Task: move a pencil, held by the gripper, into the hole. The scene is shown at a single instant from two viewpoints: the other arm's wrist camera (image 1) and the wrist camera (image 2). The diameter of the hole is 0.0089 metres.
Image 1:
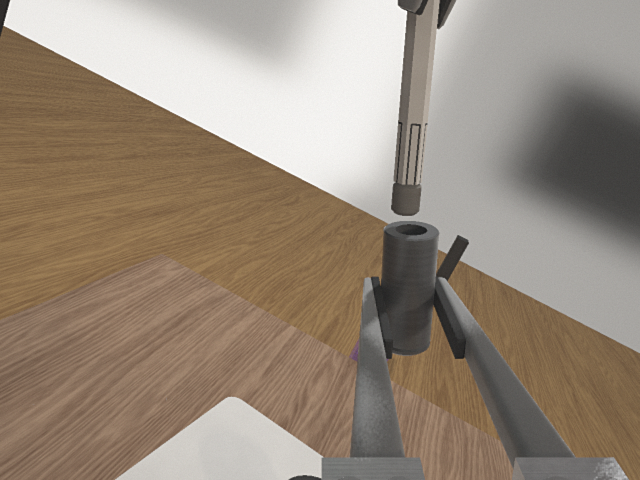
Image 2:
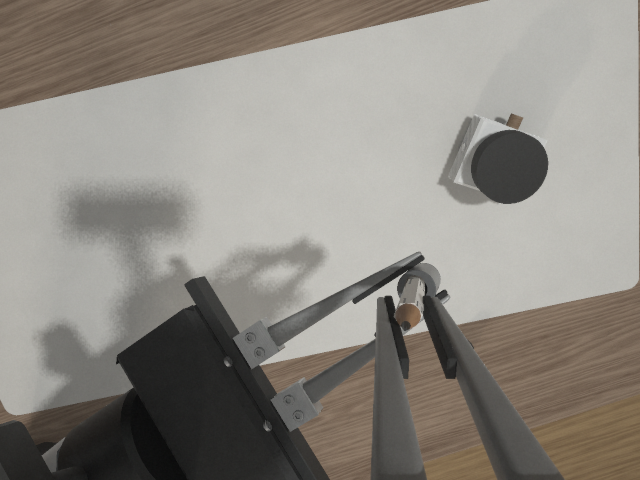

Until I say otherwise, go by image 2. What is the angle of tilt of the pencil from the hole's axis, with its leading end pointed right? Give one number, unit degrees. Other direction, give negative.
-4
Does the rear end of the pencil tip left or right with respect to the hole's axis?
right
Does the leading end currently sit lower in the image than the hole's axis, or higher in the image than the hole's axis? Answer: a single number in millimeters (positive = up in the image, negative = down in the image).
+2
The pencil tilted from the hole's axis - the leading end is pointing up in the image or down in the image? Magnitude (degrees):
0 degrees
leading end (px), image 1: (404, 213)
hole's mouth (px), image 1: (411, 229)
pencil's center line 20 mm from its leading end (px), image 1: (411, 141)
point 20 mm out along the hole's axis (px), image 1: (415, 159)
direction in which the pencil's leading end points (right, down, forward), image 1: [-0.04, 0.95, 0.32]
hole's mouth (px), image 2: (416, 289)
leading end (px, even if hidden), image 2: (415, 284)
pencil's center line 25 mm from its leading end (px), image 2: (413, 293)
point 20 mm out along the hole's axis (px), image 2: (411, 296)
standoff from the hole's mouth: 4 mm
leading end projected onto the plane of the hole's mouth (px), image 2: (416, 283)
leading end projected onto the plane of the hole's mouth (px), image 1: (403, 228)
